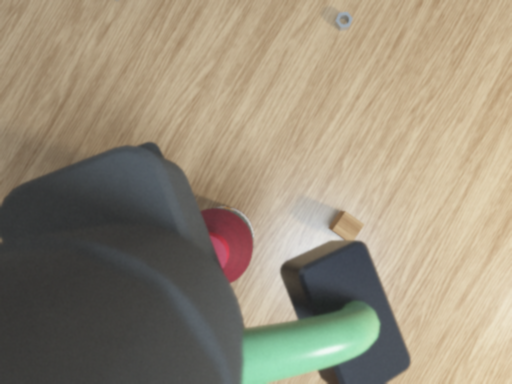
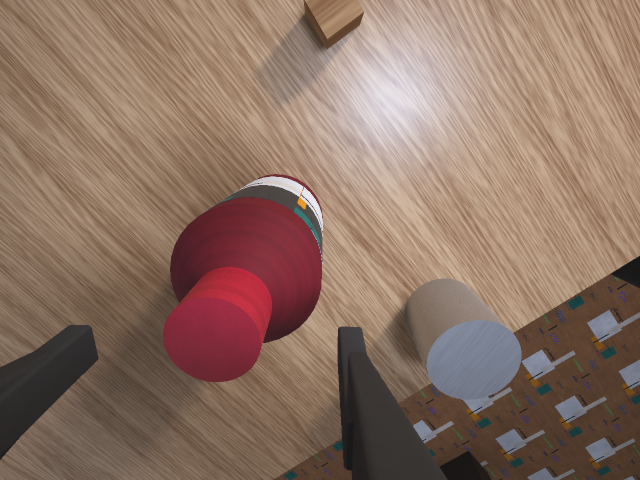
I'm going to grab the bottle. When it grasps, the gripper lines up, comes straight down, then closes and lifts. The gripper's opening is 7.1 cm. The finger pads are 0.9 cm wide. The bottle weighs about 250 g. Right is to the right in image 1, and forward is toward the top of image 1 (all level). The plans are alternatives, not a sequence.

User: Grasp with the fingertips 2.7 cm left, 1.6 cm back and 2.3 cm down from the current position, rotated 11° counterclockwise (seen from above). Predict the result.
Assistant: The fingers miss it, and close on air.

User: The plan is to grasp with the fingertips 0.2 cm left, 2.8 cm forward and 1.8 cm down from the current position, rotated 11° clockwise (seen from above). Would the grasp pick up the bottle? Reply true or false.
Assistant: false

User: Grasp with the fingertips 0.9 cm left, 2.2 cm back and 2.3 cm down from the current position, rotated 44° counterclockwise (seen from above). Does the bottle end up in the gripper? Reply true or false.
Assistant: false

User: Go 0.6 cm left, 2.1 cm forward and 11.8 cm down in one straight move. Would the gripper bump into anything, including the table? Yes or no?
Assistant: Yes

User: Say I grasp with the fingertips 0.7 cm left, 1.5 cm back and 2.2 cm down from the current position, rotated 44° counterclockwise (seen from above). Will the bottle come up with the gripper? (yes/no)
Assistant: no
